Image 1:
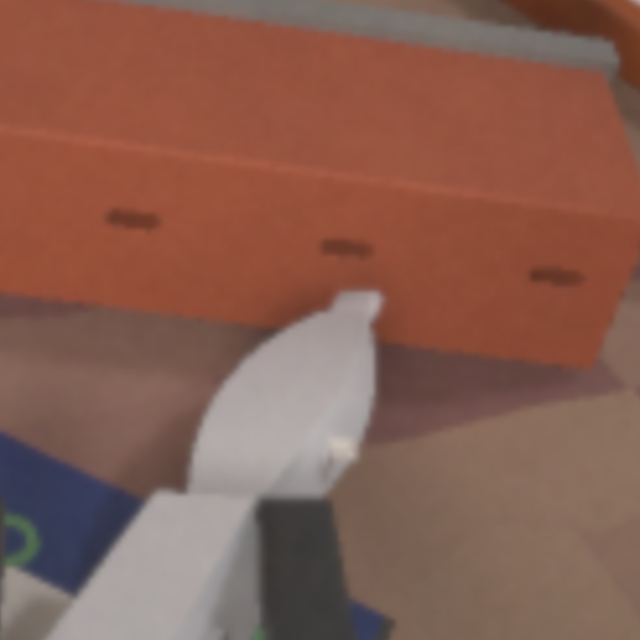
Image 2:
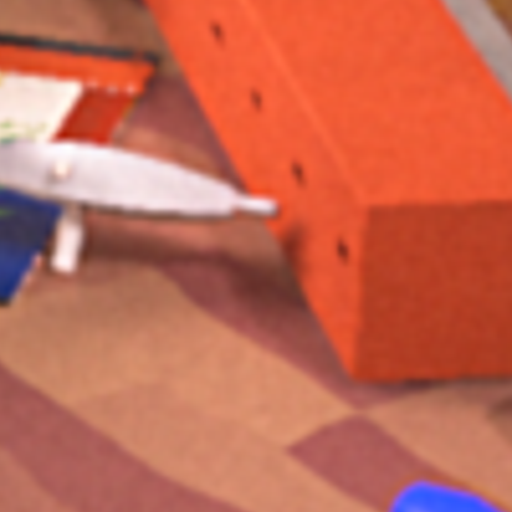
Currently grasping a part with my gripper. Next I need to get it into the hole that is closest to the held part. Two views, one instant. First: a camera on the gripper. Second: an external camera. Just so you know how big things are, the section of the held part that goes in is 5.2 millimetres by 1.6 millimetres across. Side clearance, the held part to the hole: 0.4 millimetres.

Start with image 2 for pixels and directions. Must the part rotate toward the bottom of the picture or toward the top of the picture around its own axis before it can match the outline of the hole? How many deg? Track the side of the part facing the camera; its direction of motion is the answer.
Hard to tell from this view: somewhere between 20° down and 49° down. A closer look or another angle would help.
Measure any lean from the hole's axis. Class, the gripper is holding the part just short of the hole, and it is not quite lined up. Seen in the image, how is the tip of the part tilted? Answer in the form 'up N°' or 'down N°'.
down 11°
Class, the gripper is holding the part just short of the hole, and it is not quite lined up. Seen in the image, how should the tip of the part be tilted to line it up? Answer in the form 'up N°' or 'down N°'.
up 11°
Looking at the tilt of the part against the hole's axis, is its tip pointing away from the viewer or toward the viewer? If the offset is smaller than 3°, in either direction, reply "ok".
toward
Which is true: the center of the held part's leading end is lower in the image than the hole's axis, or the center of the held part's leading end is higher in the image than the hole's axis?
lower
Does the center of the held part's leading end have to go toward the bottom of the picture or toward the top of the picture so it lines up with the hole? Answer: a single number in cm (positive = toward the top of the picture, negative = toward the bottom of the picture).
0.4
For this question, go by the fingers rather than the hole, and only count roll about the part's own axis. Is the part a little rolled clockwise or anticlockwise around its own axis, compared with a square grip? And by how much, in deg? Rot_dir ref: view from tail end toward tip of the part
Can't tell exactly from this view: probably between 5° clockwise and 24° anticlockwise. A closer look or another angle would help.
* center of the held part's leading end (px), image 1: [361, 297]
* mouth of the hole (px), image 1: [347, 249]
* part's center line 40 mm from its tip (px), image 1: [210, 546]
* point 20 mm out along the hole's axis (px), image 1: [368, 388]
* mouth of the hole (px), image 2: [298, 175]
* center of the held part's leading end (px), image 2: [276, 211]
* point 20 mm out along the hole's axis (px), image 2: [138, 180]
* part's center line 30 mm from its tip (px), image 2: [42, 171]
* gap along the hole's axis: 0.3 cm
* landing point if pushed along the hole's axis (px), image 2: [299, 210]
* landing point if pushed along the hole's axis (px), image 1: [358, 278]
